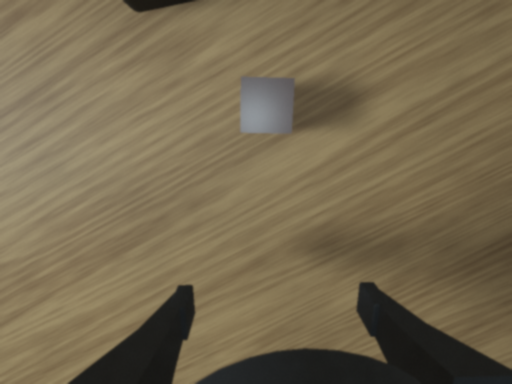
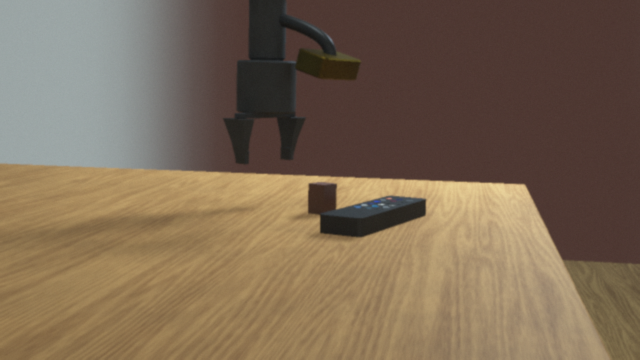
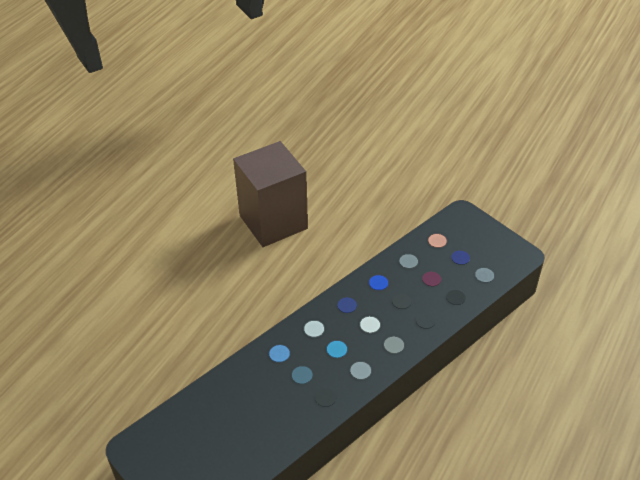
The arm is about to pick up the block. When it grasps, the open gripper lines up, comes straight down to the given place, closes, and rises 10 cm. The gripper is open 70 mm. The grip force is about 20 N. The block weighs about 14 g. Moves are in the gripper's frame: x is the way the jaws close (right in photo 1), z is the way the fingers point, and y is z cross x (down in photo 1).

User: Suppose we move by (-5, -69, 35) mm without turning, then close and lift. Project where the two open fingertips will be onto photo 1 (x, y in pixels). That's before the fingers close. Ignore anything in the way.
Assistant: (189, 129) and (333, 128)

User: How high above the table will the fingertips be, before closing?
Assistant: 15 mm

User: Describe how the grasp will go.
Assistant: It's held firmly, and lifts cleanly.

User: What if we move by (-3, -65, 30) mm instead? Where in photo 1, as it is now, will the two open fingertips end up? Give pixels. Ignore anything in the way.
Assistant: (191, 138) and (339, 137)

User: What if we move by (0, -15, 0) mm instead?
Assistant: (192, 268) and (361, 266)

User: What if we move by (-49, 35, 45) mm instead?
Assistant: (135, 300) and (246, 298)
